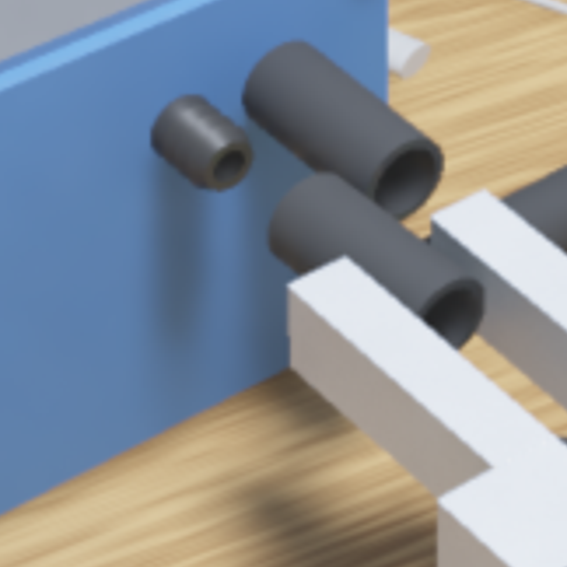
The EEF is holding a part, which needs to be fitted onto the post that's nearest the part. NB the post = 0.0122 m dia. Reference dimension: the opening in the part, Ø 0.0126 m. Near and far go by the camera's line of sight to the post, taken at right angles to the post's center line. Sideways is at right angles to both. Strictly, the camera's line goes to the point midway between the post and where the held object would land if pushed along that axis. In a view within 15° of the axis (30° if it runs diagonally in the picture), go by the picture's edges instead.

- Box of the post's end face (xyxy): [204, 141, 253, 191]
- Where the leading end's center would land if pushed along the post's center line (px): [236, 158]
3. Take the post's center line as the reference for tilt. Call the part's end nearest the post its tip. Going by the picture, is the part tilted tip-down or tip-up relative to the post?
tip-down
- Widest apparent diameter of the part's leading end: 102 px
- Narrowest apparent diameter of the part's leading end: 61 px
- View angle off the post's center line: 50°
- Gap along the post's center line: 18.8 mm
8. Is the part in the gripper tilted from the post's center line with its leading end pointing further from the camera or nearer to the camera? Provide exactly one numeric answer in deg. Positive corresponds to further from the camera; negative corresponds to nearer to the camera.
-2
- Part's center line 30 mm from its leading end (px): [429, 310]
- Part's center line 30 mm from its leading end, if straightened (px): [423, 313]
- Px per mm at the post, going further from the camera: 4.0
